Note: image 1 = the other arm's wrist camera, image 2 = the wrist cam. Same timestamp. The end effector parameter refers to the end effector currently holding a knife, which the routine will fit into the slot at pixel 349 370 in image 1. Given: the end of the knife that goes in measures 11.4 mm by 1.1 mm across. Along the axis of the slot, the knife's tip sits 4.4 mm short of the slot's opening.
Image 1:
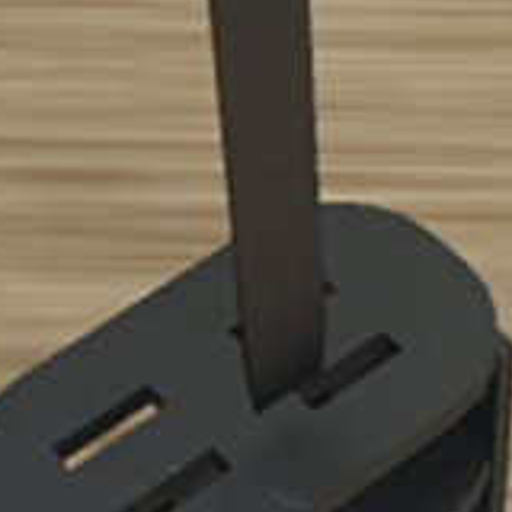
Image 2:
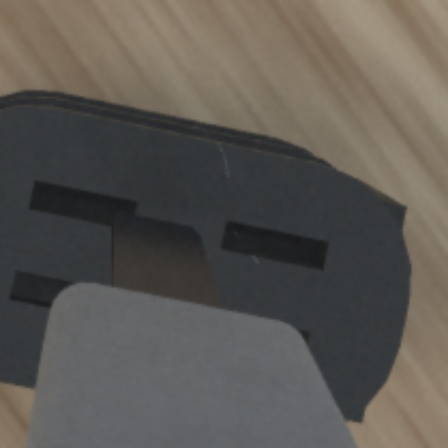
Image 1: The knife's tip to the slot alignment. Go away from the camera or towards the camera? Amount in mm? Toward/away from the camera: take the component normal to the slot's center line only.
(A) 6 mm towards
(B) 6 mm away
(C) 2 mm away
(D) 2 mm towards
B
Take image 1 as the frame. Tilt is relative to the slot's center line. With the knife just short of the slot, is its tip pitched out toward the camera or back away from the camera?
Out toward the camera
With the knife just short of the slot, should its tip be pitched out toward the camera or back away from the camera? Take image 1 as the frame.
Back away from the camera
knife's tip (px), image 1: (289, 391)
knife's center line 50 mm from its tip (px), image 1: (264, 66)
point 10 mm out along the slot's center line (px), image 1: (347, 317)
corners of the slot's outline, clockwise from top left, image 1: (292, 391), (383, 329), (404, 348), (314, 411)
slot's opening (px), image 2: (83, 205)
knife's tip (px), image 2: (154, 220)
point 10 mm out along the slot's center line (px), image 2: (84, 214)
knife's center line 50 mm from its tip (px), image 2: (166, 297)
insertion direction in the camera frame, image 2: [-0.04, 0.02, 1.00]
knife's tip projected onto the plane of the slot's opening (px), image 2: (152, 216)
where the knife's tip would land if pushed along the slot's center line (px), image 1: (290, 414)
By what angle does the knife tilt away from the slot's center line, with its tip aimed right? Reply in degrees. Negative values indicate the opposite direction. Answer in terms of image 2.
2
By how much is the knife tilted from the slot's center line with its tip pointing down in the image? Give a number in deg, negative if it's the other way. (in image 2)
-2
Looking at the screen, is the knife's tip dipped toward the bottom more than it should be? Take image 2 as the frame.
No
